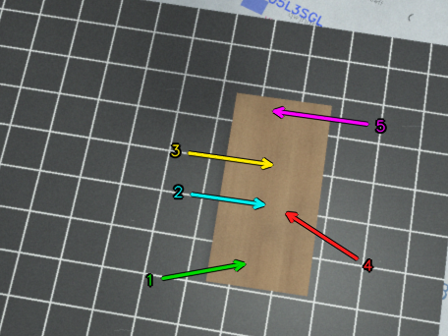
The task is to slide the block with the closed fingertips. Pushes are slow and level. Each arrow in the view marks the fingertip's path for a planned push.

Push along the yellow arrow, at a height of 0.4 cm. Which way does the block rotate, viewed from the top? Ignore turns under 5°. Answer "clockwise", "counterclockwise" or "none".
clockwise
